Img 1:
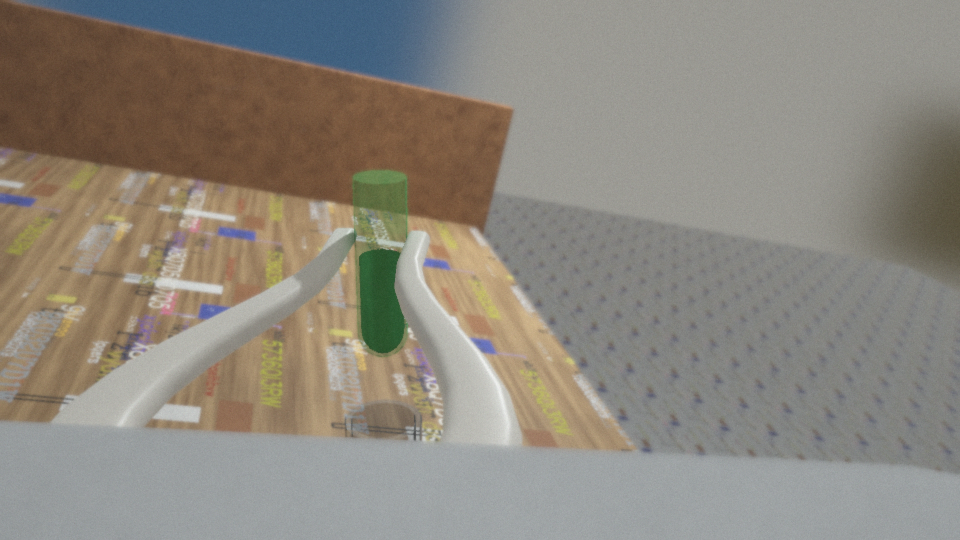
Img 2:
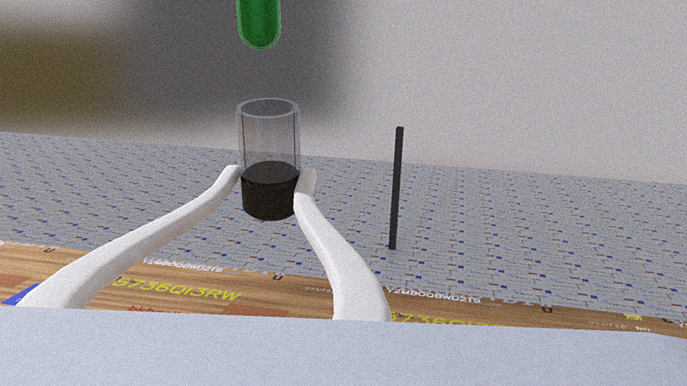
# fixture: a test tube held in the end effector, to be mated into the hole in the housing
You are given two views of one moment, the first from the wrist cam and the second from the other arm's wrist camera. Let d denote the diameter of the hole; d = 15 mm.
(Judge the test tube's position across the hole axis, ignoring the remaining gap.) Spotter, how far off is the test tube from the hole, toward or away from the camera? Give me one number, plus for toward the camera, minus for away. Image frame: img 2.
-0.9 mm
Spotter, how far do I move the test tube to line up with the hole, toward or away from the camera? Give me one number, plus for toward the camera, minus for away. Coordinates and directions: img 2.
+0.9 mm
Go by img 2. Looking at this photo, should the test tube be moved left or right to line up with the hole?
It should be moved right.
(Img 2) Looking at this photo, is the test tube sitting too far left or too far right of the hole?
It's sitting too far left.
